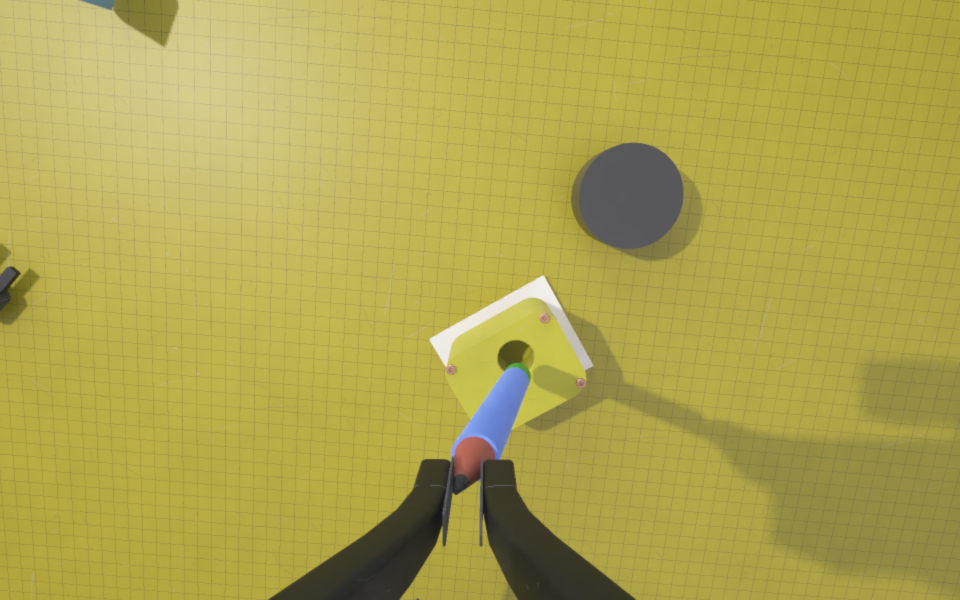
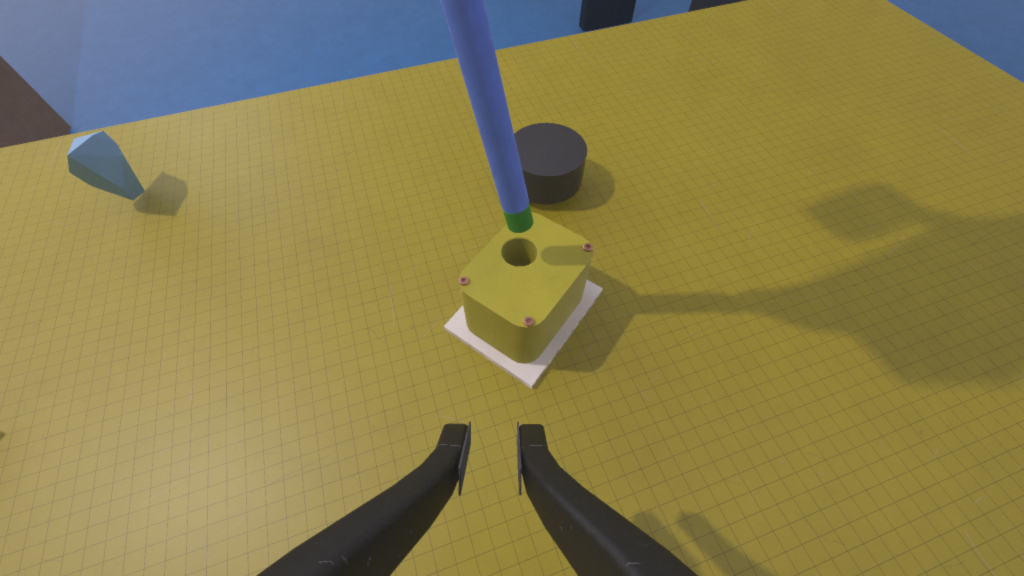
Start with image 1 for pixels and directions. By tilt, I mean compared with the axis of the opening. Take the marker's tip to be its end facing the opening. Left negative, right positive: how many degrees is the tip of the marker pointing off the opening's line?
7.4°
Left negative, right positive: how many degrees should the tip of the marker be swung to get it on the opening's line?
-7.4°
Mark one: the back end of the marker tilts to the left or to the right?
left
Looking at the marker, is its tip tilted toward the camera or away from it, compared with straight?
away
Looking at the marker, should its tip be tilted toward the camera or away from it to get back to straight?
toward
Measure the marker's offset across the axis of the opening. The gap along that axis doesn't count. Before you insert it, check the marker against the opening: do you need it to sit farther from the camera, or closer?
Closer
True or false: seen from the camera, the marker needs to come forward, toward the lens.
True
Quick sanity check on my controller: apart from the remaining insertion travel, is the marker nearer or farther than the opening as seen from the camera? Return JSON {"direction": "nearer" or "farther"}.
{"direction": "farther"}
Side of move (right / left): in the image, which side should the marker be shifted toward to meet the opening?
Right
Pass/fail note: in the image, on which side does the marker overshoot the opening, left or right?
Left
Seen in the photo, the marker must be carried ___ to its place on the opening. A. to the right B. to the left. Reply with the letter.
A
